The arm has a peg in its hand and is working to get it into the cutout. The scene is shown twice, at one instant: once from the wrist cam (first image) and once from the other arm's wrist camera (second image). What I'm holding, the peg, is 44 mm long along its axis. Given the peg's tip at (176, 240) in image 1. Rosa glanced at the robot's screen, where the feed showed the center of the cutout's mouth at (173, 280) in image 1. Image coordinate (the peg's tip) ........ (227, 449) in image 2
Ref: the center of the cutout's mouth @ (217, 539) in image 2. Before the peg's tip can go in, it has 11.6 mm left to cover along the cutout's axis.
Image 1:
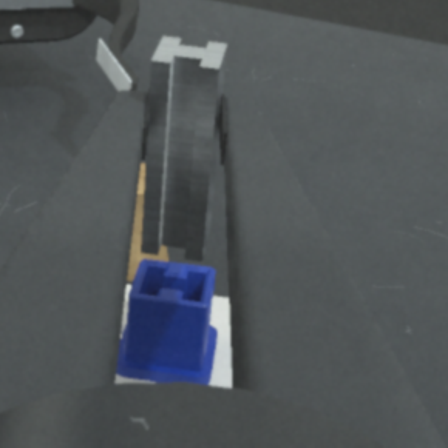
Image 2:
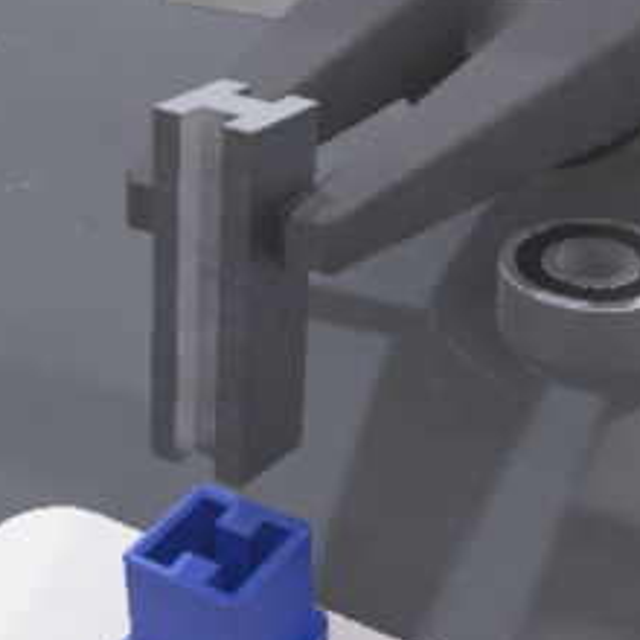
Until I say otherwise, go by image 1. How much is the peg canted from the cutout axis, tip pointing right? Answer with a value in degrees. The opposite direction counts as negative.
1

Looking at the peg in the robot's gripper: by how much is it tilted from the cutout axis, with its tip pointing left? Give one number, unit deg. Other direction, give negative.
-1

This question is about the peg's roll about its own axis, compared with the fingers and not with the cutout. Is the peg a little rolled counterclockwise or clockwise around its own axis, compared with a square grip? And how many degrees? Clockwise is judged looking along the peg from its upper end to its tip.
8° clockwise

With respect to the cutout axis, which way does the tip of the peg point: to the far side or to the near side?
far side

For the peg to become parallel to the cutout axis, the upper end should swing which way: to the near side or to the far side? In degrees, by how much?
7° to the far side

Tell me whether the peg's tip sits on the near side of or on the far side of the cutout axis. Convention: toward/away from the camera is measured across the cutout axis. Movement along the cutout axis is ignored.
near side

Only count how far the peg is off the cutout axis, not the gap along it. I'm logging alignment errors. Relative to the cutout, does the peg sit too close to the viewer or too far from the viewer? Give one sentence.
It sits too close to the viewer.
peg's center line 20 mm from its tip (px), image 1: (182, 158)
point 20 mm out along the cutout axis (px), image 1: (180, 197)
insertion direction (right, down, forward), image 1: [-0.08, 0.96, 0.27]
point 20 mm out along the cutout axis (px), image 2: (208, 407)
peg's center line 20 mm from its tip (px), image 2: (231, 300)
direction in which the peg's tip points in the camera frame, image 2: [-0.04, 0.92, 0.40]
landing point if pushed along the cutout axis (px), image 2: (231, 523)
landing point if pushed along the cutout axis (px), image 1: (172, 288)
